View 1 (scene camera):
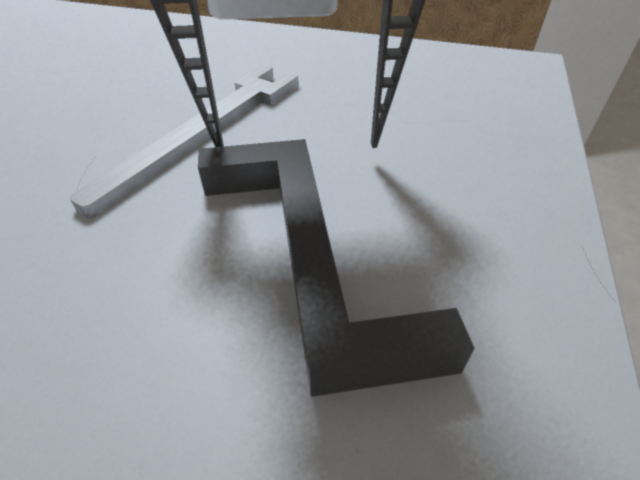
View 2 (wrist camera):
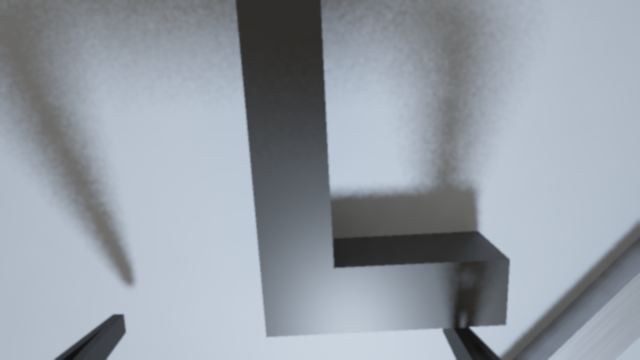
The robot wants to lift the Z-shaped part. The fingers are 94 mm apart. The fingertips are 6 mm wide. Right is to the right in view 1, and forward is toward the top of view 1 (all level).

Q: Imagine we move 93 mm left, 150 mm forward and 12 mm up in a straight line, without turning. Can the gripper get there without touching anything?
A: Yes.
